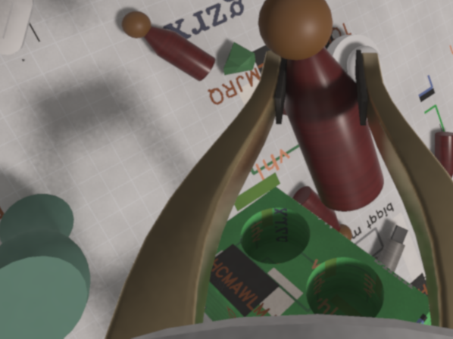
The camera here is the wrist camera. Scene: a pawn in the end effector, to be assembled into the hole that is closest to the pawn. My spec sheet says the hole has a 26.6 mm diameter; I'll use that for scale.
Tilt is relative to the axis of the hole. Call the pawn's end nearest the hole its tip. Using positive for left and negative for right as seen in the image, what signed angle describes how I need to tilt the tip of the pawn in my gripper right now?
17°

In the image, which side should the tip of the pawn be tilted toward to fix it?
Left

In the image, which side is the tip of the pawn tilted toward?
Right

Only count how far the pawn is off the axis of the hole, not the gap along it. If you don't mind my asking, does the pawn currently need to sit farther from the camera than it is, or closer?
closer

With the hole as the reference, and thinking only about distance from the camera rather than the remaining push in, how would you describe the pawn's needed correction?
Closer to the camera
